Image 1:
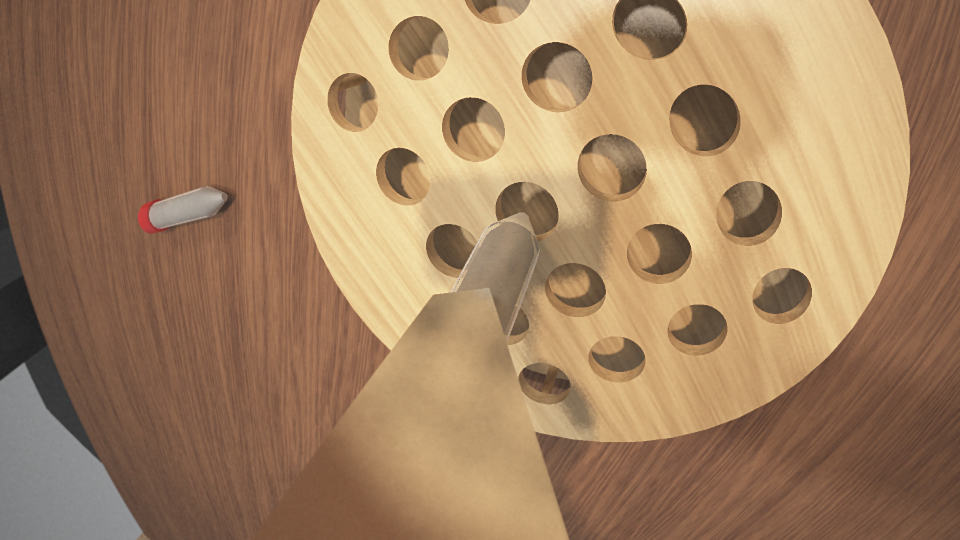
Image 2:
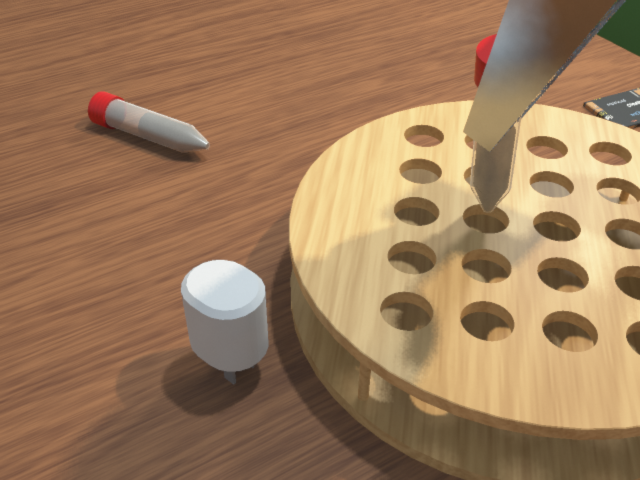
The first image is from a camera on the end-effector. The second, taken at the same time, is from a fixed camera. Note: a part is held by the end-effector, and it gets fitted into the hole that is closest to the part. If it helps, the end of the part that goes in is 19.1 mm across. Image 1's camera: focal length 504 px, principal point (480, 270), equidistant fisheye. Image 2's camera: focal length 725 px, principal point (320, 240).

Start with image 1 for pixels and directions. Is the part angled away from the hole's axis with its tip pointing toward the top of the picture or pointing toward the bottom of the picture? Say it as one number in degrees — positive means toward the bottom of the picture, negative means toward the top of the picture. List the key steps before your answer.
Tip at (522, 218)
30 mm back along its center line: (498, 271)
If it were straight, that would be at (496, 256)
The difference has a component of 15.7 px toward the bottom of the picture
At about 3.03 px/mm, that's 15.7 / 3.03 = 5.2 mm
Its tail end leans asin(5.2 / 30) = 10° that way, so its tip points toward the top of the picture
Final answer: -10
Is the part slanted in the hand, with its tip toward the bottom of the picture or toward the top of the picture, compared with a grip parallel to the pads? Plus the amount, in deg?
up, 9°
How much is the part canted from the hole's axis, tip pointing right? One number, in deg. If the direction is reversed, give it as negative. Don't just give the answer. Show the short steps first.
Tip at (522, 218)
30 mm back along its center line: (498, 271)
If it were straight, that would be at (496, 256)
The difference has a component of 2.2 px right
At about 3.33 px/mm, that's 2.2 / 3.33 = 0.7 mm
Its tail end leans asin(0.7 / 30) = 1° that way, so its tip points left
Final answer: -1
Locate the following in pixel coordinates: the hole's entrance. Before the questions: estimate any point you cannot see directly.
(526, 212)
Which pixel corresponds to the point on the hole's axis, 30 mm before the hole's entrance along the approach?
(501, 248)
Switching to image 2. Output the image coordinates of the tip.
(487, 209)
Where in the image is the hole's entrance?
(485, 218)
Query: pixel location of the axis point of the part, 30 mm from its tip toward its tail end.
(492, 165)
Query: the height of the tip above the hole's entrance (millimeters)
5.6 mm
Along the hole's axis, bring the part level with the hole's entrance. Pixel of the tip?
(485, 218)
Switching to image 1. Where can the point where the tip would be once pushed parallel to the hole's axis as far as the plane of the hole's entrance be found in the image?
(526, 212)
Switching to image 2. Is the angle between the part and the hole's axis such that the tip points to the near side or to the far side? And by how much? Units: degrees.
far side, 9°
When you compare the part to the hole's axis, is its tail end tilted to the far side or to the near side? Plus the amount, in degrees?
near side, 9°
